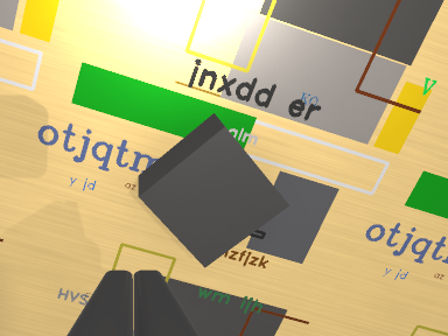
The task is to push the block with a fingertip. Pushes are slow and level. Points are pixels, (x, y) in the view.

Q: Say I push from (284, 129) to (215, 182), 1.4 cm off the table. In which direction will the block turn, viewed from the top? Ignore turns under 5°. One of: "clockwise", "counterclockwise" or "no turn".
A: no turn
